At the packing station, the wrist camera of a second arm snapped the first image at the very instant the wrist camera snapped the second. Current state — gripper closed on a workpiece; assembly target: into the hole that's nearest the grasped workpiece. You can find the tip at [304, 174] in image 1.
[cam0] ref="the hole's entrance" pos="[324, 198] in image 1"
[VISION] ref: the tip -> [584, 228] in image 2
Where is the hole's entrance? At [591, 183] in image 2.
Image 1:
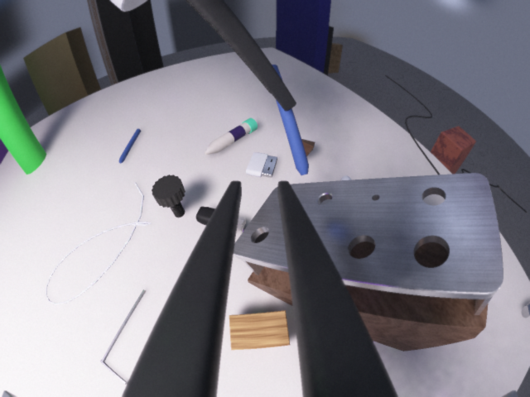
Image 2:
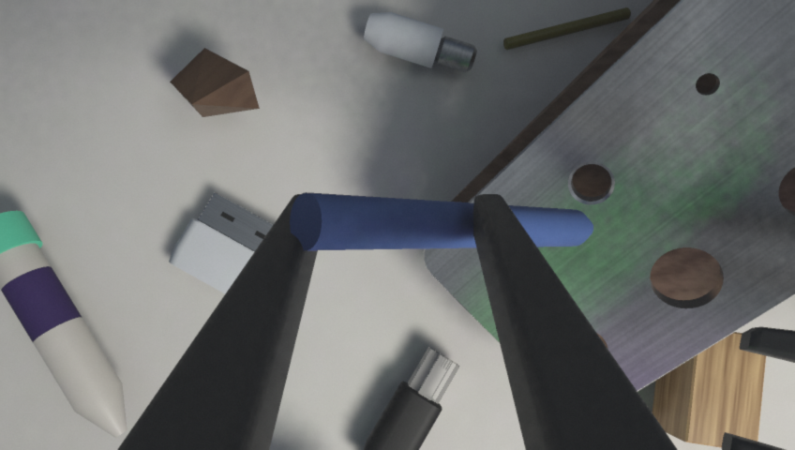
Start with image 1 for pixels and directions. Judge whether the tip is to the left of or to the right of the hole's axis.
left
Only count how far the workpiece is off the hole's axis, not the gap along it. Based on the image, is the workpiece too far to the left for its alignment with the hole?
Yes
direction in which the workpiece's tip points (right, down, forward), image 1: [0.25, 0.97, -0.01]
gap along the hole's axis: 22.6 mm
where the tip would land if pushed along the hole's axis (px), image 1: [318, 201]
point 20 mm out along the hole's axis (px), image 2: [588, 204]
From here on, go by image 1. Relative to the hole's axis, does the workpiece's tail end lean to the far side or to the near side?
far side
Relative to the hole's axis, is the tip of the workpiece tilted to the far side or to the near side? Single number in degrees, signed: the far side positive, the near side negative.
-31
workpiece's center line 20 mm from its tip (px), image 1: [295, 142]
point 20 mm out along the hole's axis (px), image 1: [313, 174]
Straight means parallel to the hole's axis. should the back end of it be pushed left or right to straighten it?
left
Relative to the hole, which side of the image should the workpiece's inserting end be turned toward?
Right
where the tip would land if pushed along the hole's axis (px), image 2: [588, 201]
